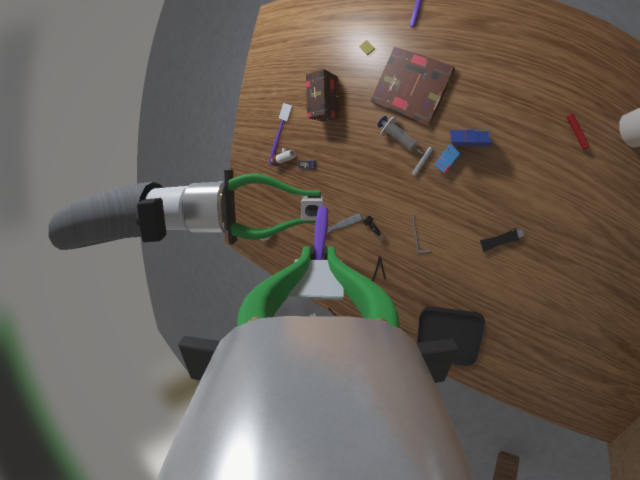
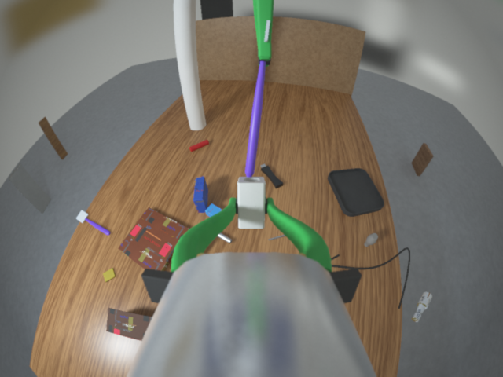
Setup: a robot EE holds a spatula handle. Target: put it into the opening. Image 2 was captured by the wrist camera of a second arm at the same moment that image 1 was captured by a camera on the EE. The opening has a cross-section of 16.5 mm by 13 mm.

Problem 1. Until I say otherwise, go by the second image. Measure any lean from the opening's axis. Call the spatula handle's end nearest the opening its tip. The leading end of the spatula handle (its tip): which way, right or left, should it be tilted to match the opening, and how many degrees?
Right, 7°

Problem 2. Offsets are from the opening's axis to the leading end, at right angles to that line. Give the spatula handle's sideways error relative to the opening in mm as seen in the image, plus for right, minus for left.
-2.2 mm

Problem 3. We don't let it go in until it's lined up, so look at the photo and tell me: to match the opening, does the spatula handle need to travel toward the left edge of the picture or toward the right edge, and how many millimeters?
Toward the right edge, 2.2 mm

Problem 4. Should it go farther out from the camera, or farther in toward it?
Farther in toward the camera, 11.7 mm.

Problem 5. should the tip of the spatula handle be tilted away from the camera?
no
